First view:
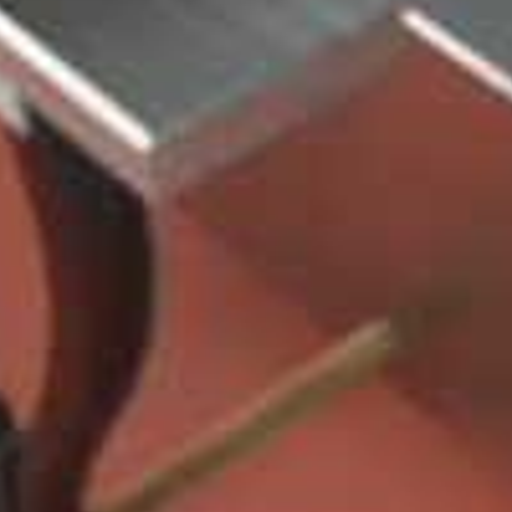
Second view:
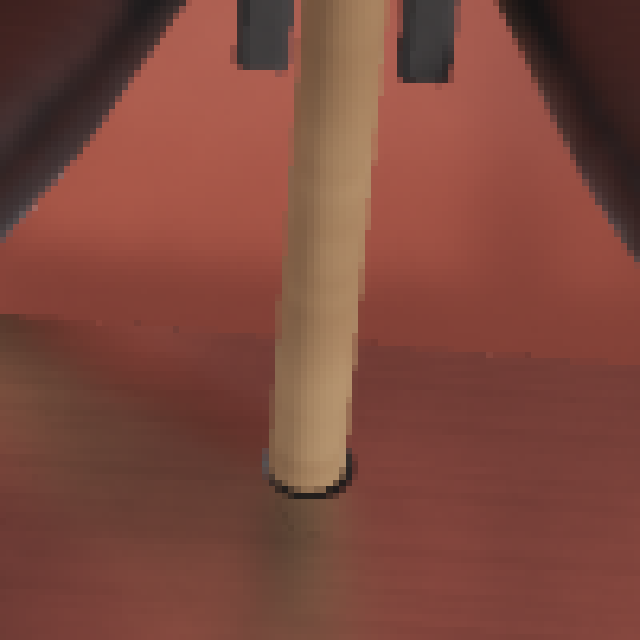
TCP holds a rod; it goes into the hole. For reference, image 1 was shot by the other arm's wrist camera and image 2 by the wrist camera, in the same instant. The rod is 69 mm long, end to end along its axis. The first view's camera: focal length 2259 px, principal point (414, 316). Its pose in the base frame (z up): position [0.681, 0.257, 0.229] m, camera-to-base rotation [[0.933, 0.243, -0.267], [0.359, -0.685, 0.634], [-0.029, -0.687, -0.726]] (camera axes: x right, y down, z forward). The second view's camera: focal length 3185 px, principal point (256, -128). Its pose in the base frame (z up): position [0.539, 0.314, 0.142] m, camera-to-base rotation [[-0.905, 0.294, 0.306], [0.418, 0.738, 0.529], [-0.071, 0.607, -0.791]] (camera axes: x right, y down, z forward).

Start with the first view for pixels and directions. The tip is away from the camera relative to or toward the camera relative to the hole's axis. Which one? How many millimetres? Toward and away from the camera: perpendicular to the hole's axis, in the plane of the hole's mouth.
0 mm
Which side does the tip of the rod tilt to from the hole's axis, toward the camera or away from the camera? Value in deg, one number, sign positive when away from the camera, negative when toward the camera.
0
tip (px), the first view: (387, 334)
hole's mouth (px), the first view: (387, 332)
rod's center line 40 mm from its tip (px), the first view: (133, 502)
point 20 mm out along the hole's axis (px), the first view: (264, 414)
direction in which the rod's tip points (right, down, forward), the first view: [0.75, -0.50, 0.44]
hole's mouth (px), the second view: (309, 465)
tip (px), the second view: (306, 462)
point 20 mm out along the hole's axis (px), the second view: (329, 209)
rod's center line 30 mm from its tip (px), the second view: (339, 63)
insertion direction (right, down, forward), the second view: [-0.04, 0.79, 0.61]
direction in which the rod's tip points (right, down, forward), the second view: [-0.05, 0.79, 0.61]
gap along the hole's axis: 0 mm
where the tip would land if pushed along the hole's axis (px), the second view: (306, 464)
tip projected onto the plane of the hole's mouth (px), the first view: (387, 333)
